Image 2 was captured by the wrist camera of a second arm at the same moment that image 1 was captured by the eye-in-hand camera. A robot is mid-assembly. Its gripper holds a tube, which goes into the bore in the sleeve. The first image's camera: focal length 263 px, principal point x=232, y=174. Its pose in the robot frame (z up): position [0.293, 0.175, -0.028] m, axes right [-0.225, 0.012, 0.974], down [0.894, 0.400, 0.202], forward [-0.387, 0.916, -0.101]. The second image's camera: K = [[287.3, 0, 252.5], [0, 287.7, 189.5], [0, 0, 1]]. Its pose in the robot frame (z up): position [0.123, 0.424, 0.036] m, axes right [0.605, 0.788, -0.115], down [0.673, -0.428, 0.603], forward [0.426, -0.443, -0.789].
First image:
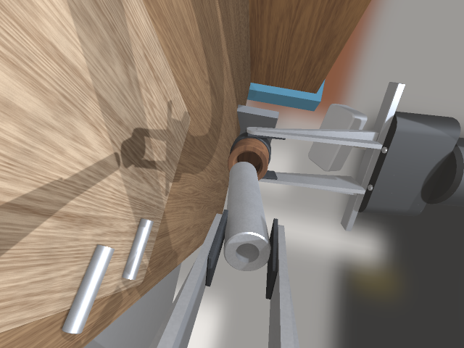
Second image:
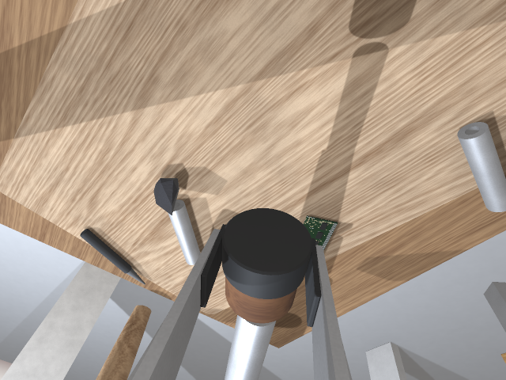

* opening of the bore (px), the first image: x=247, y=164
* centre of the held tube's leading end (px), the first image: x=243, y=174
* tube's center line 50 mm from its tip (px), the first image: x=245, y=210
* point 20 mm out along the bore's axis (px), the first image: x=244, y=176
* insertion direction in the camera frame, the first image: [0.16, -0.41, 0.90]
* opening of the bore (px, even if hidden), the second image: x=259, y=290
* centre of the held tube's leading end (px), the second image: x=258, y=308
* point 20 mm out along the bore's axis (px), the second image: x=256, y=314
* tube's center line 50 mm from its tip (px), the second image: x=244, y=366
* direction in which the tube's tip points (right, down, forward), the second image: [0.16, -0.86, -0.49]
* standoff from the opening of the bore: 16 mm
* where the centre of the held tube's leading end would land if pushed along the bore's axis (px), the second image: x=261, y=288
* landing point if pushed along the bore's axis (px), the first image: x=245, y=165

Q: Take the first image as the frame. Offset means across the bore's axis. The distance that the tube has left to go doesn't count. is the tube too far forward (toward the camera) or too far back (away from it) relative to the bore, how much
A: too far back, 1 mm

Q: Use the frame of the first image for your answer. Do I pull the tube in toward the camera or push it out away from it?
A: Pull it in toward the camera, 1 mm.

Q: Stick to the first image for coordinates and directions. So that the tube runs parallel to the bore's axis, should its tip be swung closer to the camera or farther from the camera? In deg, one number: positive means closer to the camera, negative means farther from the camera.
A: 4.9

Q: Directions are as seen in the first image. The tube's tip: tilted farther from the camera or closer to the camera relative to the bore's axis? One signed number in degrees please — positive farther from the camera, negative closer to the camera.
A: 4.9

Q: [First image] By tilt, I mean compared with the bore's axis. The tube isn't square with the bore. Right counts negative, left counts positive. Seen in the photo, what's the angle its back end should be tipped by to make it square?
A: 7.1°

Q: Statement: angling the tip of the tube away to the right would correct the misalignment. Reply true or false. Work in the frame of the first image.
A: true
